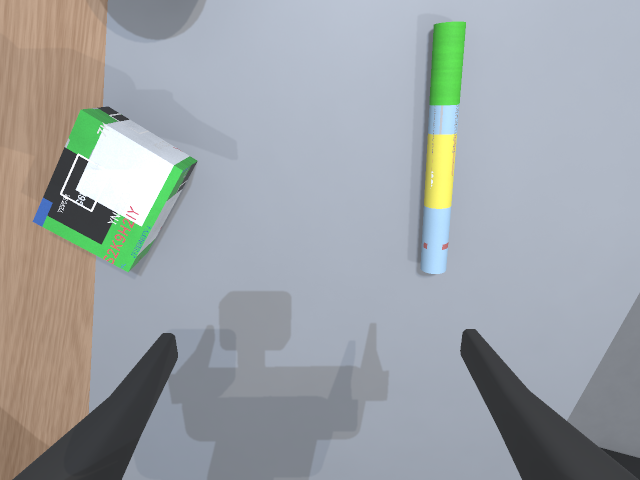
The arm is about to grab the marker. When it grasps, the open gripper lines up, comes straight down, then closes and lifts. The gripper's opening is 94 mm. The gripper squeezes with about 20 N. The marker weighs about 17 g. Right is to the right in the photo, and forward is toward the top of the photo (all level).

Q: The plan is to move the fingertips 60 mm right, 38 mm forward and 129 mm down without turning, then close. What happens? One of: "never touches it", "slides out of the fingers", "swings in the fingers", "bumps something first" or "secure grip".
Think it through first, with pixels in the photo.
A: Open fingertips: [339, 161] and [498, 159]
Their height above the table: 4 mm
Way in: clear.
The fingers overlap it by 12 mm from their tips.
Width at the pads: 15 mm
Once gripped, the pads press on it head-on.
Weight: about 17 g
Center of mass: [440, 158], 2 mm horizontally from the middle of where it's gripped
The pads can hold that.
Answer: secure grip
